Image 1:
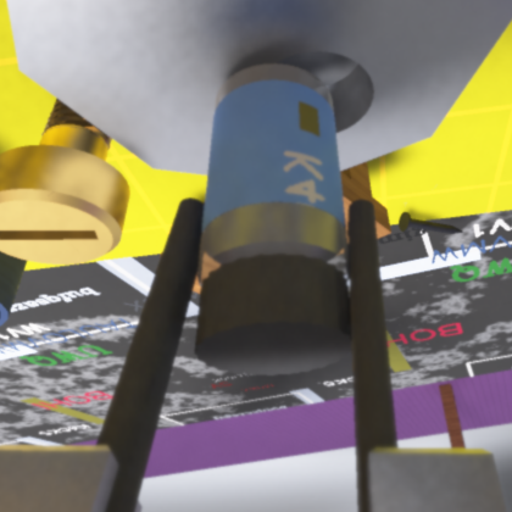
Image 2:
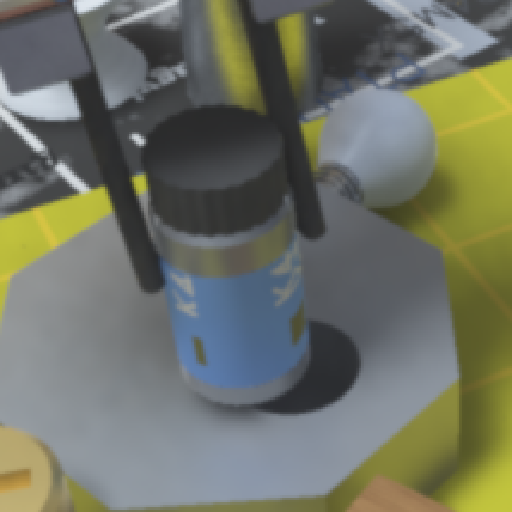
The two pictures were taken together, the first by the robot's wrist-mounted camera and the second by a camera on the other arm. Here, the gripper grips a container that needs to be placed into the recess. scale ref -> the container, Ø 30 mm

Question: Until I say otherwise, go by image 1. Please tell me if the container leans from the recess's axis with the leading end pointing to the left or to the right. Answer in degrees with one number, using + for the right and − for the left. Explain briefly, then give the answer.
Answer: Leading end at (274, 102)
50 mm back along its center line: (275, 283)
If it were straight, that would be at (277, 282)
The difference has a component of 1.8 px to the left
At about 5.11 px/mm, that's 1.8 / 5.11 = 0.4 mm
Its back end leans asin(0.4 / 50) = 0° that way
Answer: 0
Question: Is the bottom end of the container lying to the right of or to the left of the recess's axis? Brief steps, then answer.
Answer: Leading end at (274, 102), recess at (315, 98)
Gap along the axis ≈ 3.1 mm
Pushed straight in, it lands at (274, 94)
Its miss has a component of 40.6 px to the left
Scale that way ≈ 3.77 px/mm
Offset = 40.6 / 3.77 = 10.8 mm
Answer: Left
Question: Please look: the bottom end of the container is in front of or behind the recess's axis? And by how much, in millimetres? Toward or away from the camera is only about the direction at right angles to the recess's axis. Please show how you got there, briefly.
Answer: Image 1: leading end at (274, 102), recess at (315, 98)
Image 2: leading end at (246, 363), recess at (294, 365)
Let g be the gap along the axis, d the offset away from image 1's camera, and s the offset to the right in image 1
s ≈ -10.8 mm
In image 1 it looks 0.3 mm out along the axis: 0.7 g + 0.71 d + 0.04 s = 0.3
In image 2 it looks 1.8 mm out along the axis: 0.7 g - 0.7 d + 0.16 s = 1.8
Solving: g = 3.1 mm, d = -2.0 mm
Answer: In front, 2.0 mm
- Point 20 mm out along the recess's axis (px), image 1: (320, 155)
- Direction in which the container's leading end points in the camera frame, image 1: [-0.07, -0.77, 0.64]
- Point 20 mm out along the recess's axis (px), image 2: (287, 303)
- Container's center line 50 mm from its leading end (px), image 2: (220, 196)
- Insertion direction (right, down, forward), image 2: [0.01, 0.71, 0.70]
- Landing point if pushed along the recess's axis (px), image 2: (248, 372)
